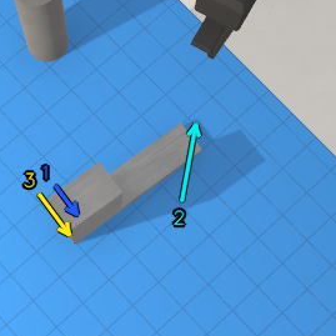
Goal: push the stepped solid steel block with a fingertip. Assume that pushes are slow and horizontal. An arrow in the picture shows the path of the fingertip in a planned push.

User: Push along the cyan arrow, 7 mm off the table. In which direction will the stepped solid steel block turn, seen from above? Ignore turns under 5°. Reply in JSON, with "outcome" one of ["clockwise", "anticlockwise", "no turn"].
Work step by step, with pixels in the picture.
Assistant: The push goes from (182, 200) to (195, 125).
In the picture, it goes mostly up.
The center of mass is at (99, 197). Projected to the push's height, it's at (100, 203).
The push's line passes right of the center of mass.
Pushing up, right of the center of mass, turns it counterclockwise.
Answer: {"outcome": "anticlockwise"}
